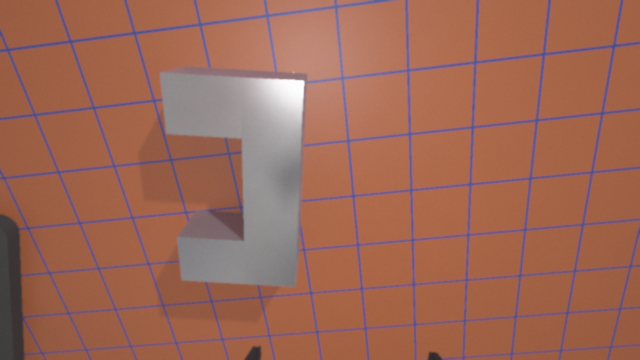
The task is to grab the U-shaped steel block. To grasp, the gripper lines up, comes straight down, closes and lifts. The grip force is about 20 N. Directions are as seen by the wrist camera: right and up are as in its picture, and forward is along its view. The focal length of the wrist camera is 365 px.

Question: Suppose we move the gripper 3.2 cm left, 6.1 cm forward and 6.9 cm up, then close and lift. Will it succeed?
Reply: Yes.

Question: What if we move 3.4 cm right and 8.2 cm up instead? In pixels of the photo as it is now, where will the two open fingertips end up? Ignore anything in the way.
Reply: (351, 130) and (518, 135)

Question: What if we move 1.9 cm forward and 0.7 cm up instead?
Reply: (268, 311) and (414, 316)
